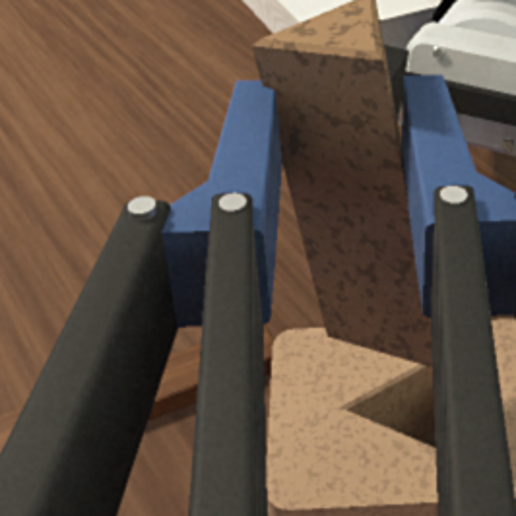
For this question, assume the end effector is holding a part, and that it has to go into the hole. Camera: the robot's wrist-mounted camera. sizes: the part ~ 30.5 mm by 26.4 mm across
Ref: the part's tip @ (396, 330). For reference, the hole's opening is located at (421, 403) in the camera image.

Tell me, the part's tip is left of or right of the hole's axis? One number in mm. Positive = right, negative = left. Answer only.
-6.8

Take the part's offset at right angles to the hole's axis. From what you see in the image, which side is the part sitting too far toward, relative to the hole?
The left

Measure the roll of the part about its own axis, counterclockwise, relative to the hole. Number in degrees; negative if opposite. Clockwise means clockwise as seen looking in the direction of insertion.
-1

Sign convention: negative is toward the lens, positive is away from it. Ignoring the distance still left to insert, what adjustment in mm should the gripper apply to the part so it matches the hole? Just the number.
3.2

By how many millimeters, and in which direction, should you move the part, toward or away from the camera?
3.2 mm away from the camera

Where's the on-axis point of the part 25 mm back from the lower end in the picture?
(381, 255)

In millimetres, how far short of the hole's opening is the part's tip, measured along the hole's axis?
31.0 mm

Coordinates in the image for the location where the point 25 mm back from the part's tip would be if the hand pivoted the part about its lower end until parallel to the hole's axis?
(397, 254)

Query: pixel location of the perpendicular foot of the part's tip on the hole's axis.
(423, 321)

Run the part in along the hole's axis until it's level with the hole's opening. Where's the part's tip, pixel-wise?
(396, 412)

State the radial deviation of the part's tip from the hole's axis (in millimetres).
7.5
